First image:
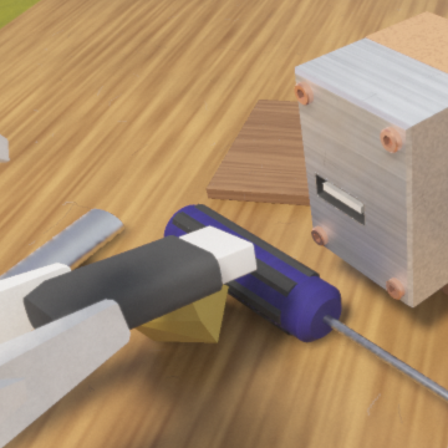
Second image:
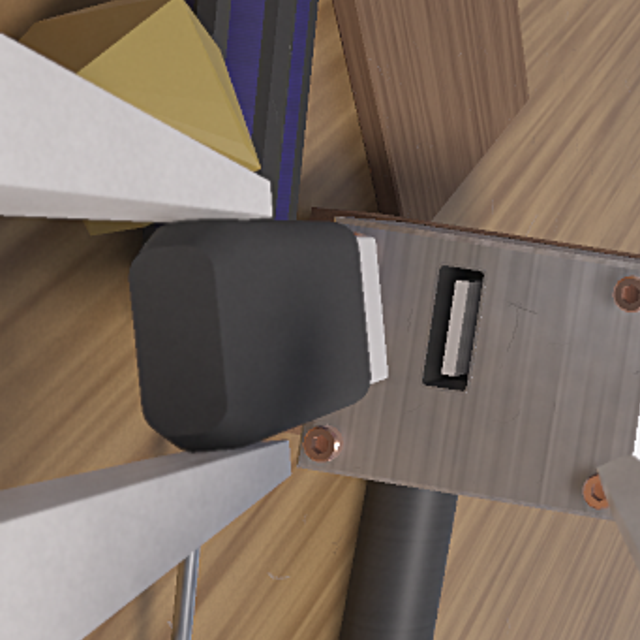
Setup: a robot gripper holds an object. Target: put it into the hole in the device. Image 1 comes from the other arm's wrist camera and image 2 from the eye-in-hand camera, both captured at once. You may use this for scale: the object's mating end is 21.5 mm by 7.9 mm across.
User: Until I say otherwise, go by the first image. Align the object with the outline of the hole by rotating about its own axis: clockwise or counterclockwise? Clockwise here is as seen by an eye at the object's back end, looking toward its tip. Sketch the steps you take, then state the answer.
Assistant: Across its tip, its midline runs from [230, 234] to [235, 260]
Matched to the hole, that would run from [232, 235] to [233, 258]
So it's rolled about 14° counterclockwise
Answer: clockwise
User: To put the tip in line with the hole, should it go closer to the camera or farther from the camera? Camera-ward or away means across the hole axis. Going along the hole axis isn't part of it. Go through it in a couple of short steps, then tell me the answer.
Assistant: The first image: tip at [233, 247], hole at [339, 199]
The second image: tip at [355, 309], hole at [453, 328]
Let g be the gap along the axis, d the offset away from the first image's camera, and s the offset downward in the first image
s ≈ -2.9 mm
In the first image it looks 32.1 mm out along the axis: 0.87 g + 0.5 d = 32.1
In the second image it looks -4.3 mm across the axis (down is positive): -0.89 d + 0.46 s = -4.3
Solving: g = 35.0 mm, d = 3.3 mm
Answer: closer
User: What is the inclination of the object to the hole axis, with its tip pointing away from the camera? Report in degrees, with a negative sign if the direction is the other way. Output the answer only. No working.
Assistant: +7
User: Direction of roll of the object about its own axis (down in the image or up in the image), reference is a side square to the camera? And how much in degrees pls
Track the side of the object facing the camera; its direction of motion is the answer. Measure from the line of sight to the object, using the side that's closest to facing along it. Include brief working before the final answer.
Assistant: Across its tip, its midline runs from [230, 234] to [235, 260]
Square to the camera, that would run from [227, 233] to [238, 260]
So it's rolled about 26° down in the image
Answer: 26° down
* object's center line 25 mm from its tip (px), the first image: [149, 280]
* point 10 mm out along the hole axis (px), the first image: [313, 214]
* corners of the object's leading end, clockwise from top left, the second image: [321, 240], [375, 236], [388, 378], [334, 383]
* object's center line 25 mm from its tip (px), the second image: [285, 321]
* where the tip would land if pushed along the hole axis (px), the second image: [456, 303]
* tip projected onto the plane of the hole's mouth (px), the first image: [330, 193]
